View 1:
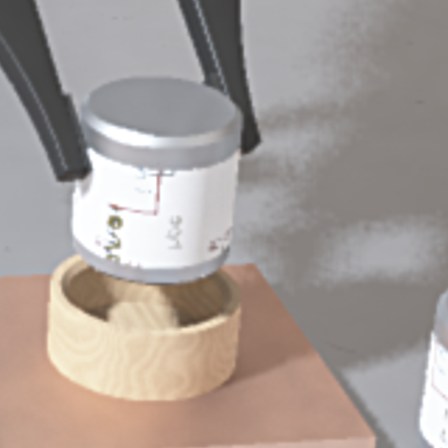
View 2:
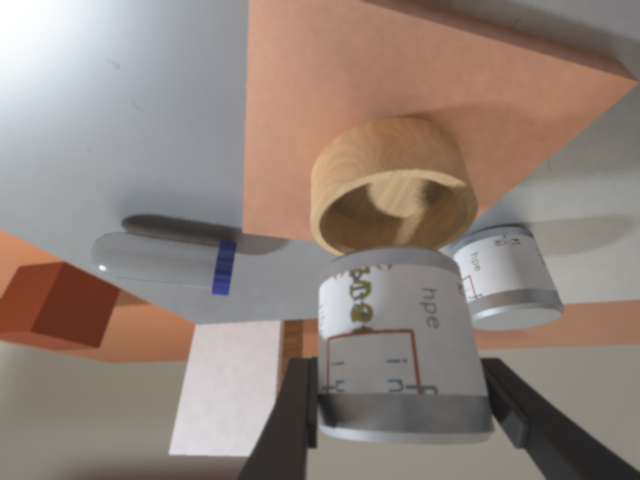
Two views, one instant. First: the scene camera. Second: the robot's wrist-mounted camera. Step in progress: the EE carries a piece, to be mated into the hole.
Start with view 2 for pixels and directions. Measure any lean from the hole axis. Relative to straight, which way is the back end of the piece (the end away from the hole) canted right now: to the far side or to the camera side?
Far side

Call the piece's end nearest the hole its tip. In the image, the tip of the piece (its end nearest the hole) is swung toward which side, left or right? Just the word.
right

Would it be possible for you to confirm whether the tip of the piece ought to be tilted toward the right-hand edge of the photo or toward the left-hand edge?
It ought to be tilted toward the left-hand edge.

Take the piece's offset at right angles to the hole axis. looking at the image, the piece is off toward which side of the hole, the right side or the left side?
the left side

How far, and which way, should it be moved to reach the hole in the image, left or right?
3.2 mm right

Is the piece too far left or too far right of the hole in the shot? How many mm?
Left, 3.2 mm

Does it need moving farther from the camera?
No.
